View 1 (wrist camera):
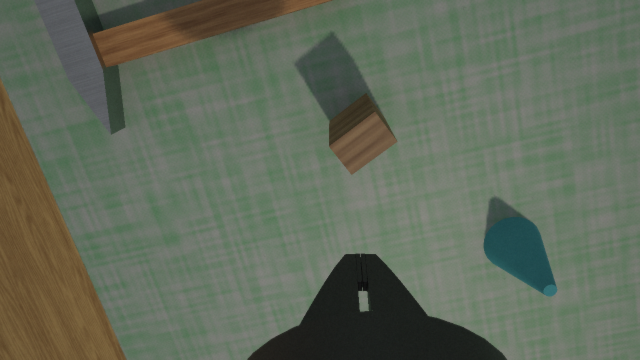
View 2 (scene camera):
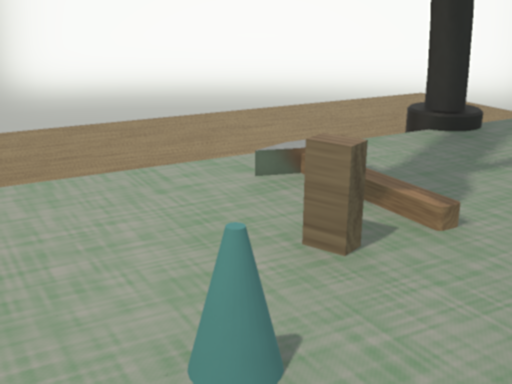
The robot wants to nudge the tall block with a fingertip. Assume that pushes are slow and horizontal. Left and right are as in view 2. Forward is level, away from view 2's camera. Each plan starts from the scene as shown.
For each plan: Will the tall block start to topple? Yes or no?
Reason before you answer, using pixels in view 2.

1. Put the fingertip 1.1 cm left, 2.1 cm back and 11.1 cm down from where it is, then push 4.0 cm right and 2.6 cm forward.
Center of mass: [333, 193]
Path: [285, 171] to [347, 160]
The push is 5.5 cm up, and the edge of the base is 1.2 cm past the center of mass.
Tipping takes table friction over about 0.2, and most tables have more.
Answer: Yes

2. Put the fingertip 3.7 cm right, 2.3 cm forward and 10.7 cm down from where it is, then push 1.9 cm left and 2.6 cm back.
Center of mass: [333, 193]
Path: [356, 146] to [332, 156]
The push is 6.0 cm up, and the edge of the base is 1.0 cm past the center of mass.
Tipping takes table friction over about 0.2, and most tables have more.
Answer: Yes

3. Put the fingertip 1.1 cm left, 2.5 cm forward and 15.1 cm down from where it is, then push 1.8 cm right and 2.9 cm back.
Center of mass: [333, 193]
Path: [282, 208] to [312, 223]
The push is 1.6 cm up, and the edge of the base is 1.8 cm past the center of mass.
Tipping takes table friction over about 1.1, and most tables have less.
Answer: No
